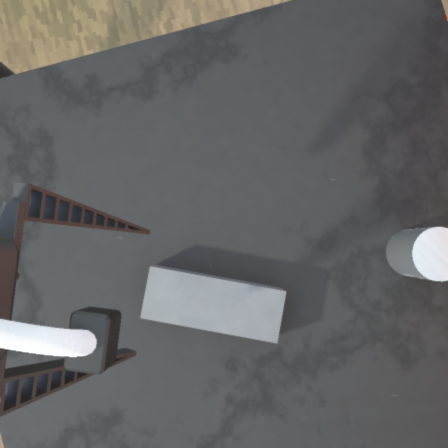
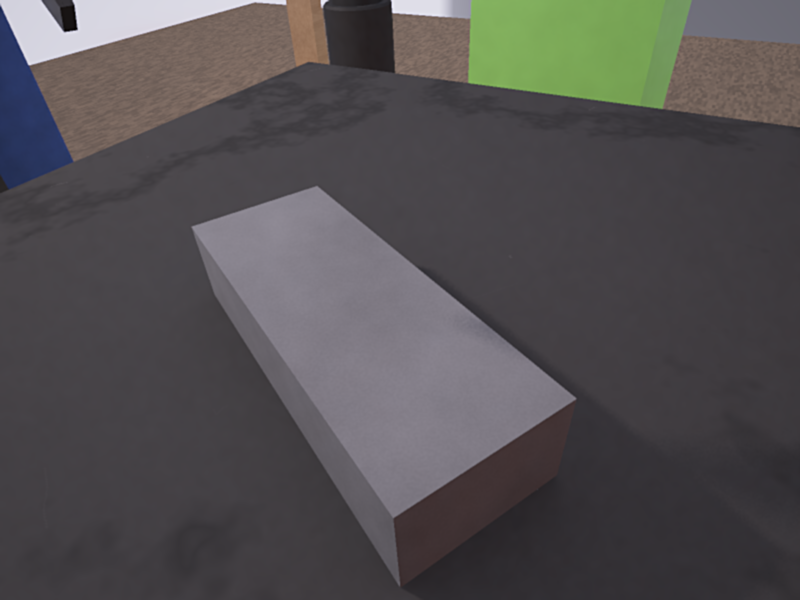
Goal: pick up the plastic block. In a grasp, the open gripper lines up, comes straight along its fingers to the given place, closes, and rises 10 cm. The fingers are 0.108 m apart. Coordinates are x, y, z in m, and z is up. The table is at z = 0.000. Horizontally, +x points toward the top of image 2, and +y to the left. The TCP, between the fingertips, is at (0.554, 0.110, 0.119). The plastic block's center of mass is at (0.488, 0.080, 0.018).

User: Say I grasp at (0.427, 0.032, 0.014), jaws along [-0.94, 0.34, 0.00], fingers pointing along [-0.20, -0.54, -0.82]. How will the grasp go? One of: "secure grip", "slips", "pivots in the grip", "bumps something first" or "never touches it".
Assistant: slips
